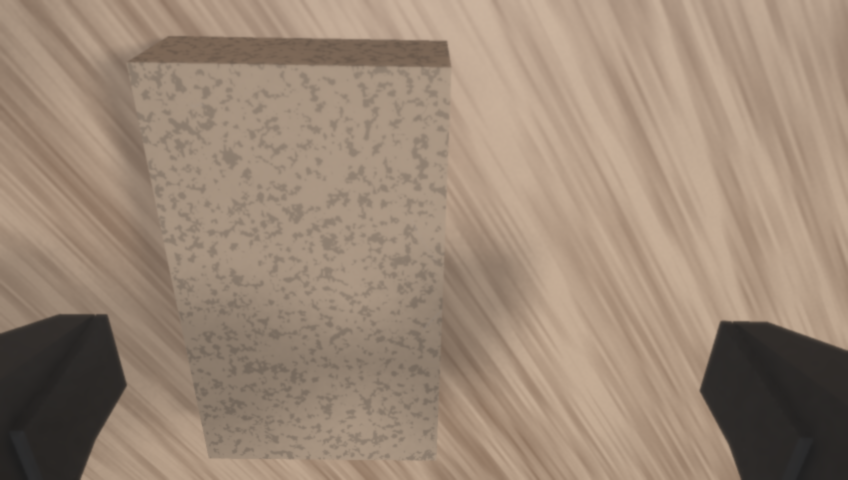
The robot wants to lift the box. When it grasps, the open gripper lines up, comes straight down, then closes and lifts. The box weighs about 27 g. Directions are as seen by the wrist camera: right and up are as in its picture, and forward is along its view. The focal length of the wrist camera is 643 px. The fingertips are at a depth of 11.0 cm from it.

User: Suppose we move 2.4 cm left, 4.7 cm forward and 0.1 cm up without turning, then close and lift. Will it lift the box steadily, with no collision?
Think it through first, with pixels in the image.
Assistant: Open fingertips: (112, 311) and (526, 316)
Their height above the table: 0.2 cm
Way in: clear.
The fingers overlap it by 1.9 cm from their tips.
Width at the pads: 5.4 cm
Once gripped, the pads press on it head-on.
Weight: about 27 g
Center of mass: (316, 270), 1.8 cm horizontally from the middle of where it's gripped
The pads can hold that.
Answer: Yes

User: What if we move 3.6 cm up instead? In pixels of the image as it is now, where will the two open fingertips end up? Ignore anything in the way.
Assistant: (119, 138) and (708, 147)

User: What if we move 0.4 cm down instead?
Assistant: (119, 375) and (708, 380)
